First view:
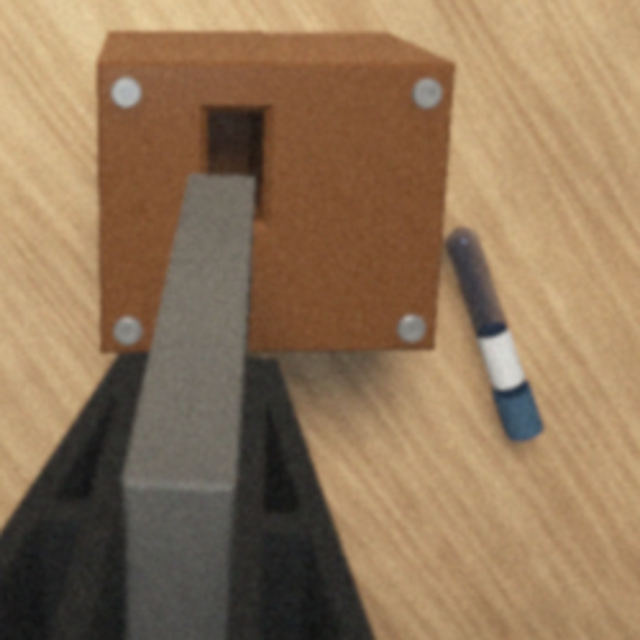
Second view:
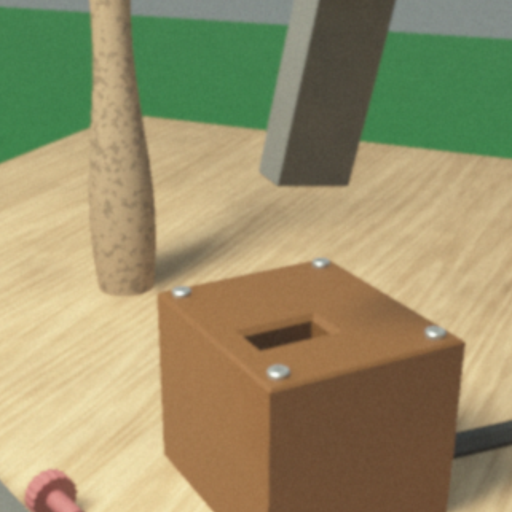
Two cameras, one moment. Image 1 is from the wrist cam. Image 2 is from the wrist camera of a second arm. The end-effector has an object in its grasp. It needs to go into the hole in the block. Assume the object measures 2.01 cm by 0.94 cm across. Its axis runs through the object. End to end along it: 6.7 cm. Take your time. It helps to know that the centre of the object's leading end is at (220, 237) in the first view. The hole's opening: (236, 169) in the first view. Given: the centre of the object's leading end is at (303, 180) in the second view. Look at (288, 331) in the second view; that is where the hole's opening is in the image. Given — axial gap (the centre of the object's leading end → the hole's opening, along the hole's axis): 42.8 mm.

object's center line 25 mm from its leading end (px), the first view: (209, 326)
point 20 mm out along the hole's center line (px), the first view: (245, 196)
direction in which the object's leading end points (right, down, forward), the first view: [0.07, -0.39, 0.92]
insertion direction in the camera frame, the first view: [-0.05, -0.25, 0.97]
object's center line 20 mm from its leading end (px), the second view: (322, 98)
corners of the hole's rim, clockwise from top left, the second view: (242, 331), (312, 315), (333, 330), (262, 347)
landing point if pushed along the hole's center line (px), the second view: (299, 339)
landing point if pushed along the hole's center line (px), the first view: (205, 168)
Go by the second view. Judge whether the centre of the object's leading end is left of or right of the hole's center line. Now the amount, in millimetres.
3 mm right
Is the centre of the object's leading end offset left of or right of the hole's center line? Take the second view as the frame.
right
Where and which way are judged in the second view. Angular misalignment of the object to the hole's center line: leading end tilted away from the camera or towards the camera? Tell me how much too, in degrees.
1 degree away
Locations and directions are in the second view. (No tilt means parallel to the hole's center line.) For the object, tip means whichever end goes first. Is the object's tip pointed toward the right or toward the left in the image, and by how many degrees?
Toward the left, 11°
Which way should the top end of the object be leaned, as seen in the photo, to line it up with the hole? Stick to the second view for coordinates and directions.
Left
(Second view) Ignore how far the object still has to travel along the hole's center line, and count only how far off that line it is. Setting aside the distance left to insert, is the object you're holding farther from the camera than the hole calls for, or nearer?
Nearer
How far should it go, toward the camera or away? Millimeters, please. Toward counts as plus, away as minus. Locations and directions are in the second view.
-5 mm
